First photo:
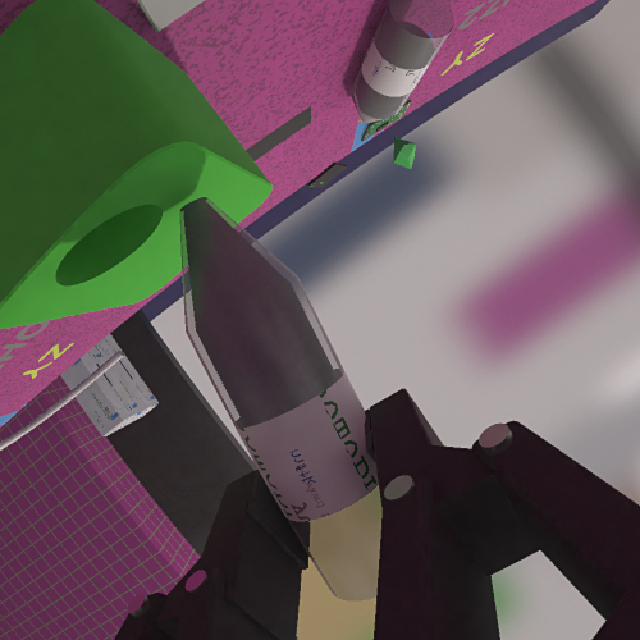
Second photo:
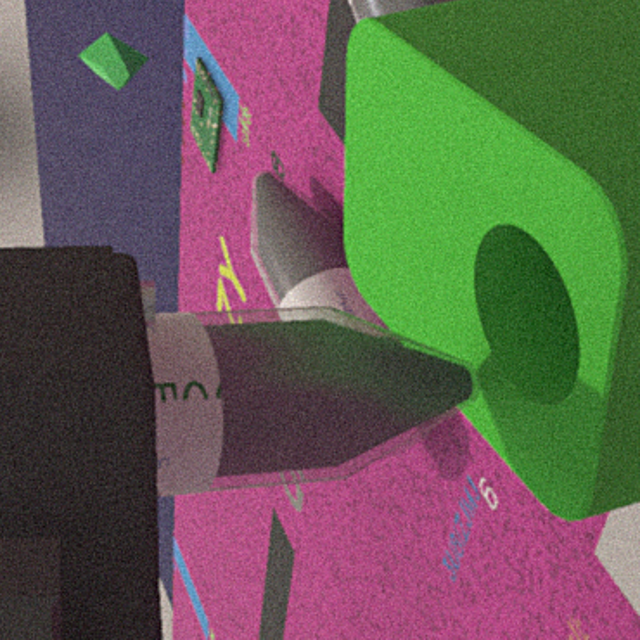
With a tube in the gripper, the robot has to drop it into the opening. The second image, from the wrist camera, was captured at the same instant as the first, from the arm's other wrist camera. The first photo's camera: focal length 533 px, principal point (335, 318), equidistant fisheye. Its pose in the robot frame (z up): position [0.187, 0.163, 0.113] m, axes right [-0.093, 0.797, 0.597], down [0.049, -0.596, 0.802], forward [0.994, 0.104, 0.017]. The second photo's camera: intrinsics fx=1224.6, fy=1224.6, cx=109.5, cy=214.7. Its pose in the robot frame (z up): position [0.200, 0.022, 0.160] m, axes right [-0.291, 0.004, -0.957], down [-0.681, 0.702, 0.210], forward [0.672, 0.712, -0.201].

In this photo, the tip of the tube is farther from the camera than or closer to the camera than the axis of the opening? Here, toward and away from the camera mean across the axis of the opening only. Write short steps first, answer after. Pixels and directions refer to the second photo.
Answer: The second photo: tip at (468, 382), opening at (523, 314)
The first photo: tip at (193, 204), opening at (109, 246)
Let g be the gap along the axis, d the offset away from the second photo's camera, and s the offset downward in the second photo
s ≈ 7.0 mm
In the second photo it looks 10.0 mm out along the axis: 0.88 g + 0.48 d - 0.01 s = 10.0
In the first photo it looks 18.0 mm across the axis (right is positive): 0.92 d + 0.39 s = 18.0
Solving: g = 2.4 mm, d = 16.6 mm
Answer: Farther
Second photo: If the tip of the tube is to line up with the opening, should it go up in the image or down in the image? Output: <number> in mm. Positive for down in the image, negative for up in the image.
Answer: -7.0
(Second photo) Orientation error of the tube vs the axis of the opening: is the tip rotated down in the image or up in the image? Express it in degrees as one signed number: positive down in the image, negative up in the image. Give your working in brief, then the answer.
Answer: Tip at (468, 382)
30 mm back along its center line: (274, 395)
If it were straight, that would be at (274, 433)
The difference has a component of 36.9 px up in the image
At about 7.37 px/mm, that's 36.9 / 7.37 = 5.0 mm
Its tail end leans asin(5.0 / 30) = 10° that way, so its tip points down in the image
Answer: 10
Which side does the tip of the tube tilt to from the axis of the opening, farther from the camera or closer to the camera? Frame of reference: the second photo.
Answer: Farther
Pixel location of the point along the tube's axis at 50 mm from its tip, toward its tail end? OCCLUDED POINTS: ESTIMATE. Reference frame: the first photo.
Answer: (307, 432)
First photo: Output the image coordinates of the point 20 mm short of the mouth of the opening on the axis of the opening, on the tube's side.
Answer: (167, 331)
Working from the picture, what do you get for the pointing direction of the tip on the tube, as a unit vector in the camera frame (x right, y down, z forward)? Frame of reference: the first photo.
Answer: [-0.44, -0.89, -0.08]
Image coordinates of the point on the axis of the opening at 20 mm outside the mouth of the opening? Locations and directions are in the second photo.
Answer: (385, 349)
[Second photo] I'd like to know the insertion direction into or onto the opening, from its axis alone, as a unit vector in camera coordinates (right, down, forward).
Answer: [0.96, -0.21, 0.20]
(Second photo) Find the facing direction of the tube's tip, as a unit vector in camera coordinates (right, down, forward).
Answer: [0.96, -0.03, 0.26]
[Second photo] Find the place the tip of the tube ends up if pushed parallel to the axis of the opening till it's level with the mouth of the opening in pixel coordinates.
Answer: (483, 378)
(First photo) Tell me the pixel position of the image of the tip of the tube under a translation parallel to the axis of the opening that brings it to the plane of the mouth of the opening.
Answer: (186, 194)
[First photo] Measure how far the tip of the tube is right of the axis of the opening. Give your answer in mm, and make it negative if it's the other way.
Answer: 18.0
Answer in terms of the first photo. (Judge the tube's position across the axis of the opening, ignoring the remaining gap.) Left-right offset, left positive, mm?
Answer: -18.0 mm
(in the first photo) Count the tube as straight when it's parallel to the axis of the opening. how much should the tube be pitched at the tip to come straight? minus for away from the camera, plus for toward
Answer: -6°
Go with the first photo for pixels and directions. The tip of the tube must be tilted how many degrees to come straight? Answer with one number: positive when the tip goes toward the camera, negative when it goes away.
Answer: -6°
